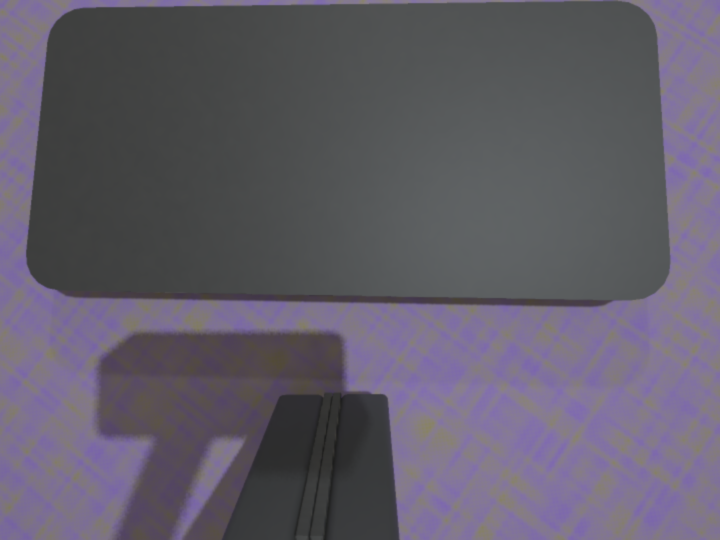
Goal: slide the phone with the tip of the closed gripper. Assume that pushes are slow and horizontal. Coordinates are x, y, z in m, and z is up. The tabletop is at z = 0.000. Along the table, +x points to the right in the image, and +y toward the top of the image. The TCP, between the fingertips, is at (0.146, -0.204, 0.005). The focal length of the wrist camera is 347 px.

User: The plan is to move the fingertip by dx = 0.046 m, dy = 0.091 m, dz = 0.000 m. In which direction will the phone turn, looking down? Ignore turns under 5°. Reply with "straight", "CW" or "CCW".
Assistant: CCW

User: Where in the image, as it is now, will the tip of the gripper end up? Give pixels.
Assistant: (504, 86)

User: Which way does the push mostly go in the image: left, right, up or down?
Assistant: up

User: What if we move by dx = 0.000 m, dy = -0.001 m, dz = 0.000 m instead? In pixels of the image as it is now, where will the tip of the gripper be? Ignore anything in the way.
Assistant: (335, 436)
